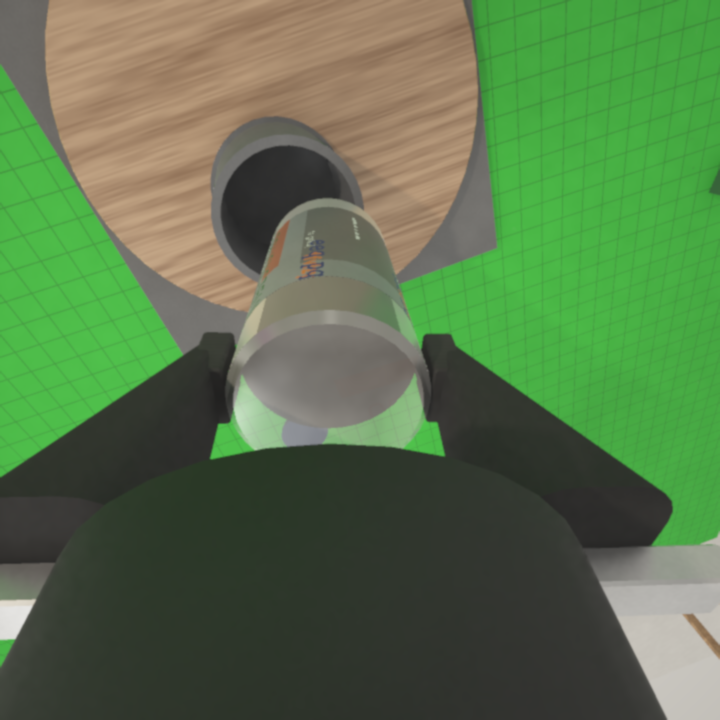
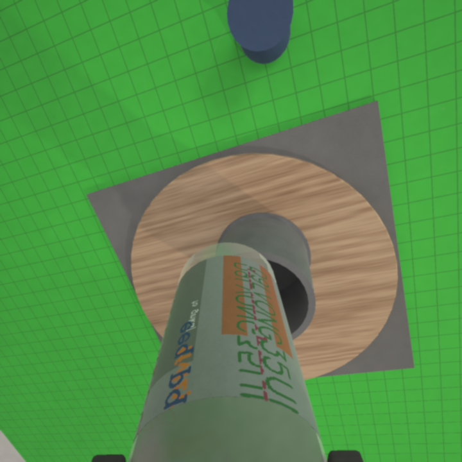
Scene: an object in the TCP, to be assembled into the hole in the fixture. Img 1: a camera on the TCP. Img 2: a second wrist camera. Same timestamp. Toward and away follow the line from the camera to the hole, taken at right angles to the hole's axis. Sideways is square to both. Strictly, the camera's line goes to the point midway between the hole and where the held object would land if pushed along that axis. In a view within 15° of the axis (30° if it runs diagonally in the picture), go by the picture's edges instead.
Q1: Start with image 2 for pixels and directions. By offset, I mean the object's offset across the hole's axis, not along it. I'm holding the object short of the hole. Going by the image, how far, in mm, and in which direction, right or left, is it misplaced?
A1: 16.0 mm, left
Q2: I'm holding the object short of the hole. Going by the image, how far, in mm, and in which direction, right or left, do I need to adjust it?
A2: 16.0 mm, right
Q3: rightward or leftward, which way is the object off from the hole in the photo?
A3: leftward
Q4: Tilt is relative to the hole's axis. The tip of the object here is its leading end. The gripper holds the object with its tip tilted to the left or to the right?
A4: The tip is tilted to the left.
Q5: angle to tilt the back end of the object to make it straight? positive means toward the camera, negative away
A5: -2°
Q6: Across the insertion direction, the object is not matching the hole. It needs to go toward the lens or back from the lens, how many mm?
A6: Back from the lens, 11.3 mm.
